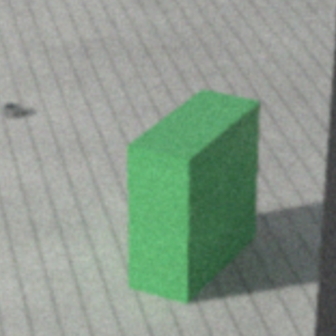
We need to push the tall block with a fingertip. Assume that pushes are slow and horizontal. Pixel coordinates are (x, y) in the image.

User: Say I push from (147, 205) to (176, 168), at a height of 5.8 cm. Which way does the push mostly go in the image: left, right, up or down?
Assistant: up

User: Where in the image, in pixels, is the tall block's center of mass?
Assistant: (195, 193)

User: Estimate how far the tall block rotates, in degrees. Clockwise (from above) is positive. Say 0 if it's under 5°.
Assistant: 0
